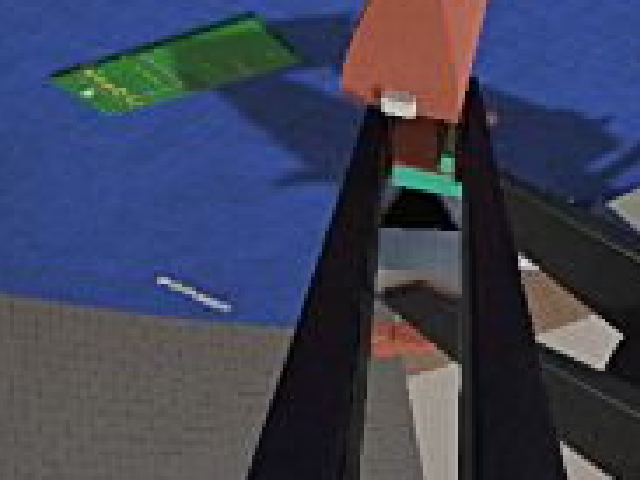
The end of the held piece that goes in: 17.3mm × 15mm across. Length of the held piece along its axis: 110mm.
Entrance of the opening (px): x=417, y=205
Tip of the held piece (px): x=432, y=175
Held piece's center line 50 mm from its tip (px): x=428, y=59
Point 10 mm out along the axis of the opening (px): x=417, y=189
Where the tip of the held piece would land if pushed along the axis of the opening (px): x=430, y=212

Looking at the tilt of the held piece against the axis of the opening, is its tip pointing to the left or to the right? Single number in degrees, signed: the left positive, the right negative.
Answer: -2

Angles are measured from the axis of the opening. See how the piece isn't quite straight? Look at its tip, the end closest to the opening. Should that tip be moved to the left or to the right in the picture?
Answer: Left

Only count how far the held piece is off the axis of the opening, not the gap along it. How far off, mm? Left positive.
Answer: -3 mm

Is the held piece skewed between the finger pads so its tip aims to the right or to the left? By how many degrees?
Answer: Right, 2°

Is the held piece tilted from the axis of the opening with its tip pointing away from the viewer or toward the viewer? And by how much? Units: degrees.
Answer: 0°

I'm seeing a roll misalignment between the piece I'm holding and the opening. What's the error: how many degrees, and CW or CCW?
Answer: 11° CW

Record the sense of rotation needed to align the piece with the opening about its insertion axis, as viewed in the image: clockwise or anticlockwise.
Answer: anticlockwise

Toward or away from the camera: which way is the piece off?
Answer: Toward the camera
